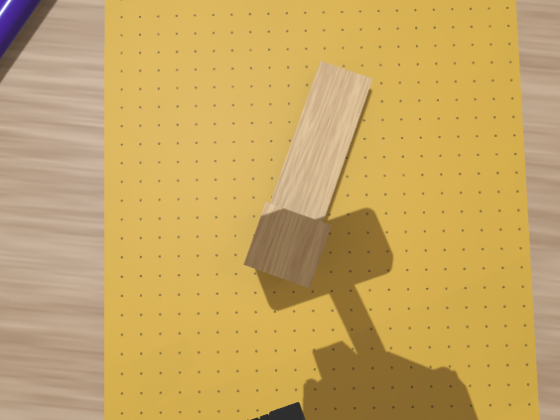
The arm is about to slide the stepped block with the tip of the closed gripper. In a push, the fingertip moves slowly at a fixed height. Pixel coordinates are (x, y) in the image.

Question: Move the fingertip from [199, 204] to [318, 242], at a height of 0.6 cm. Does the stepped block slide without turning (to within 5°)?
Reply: No

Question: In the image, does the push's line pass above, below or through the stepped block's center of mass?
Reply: Below it

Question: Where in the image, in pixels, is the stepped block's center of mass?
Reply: [302, 197]

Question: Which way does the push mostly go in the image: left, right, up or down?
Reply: right
